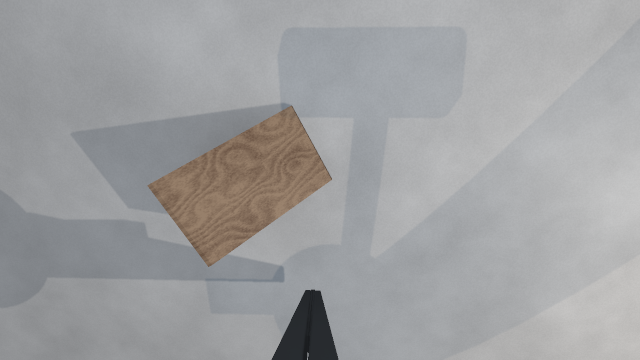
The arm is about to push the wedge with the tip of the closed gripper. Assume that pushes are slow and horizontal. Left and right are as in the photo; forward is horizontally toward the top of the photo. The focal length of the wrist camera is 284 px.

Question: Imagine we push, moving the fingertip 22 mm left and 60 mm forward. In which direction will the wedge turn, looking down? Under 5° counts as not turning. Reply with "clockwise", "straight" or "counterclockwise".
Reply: counterclockwise
